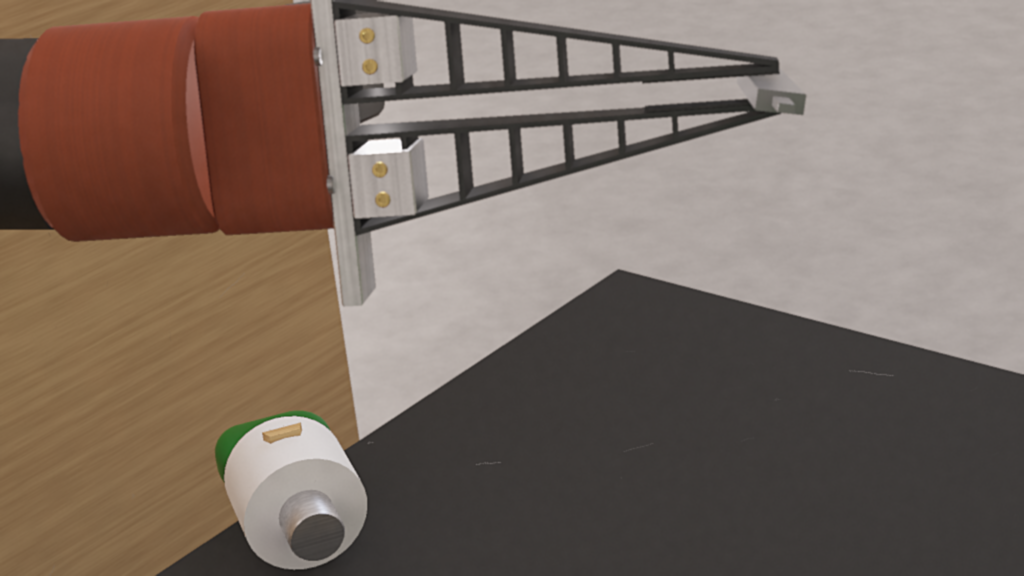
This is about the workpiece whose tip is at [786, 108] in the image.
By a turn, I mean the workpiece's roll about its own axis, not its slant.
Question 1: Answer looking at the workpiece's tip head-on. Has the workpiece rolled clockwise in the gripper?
yes
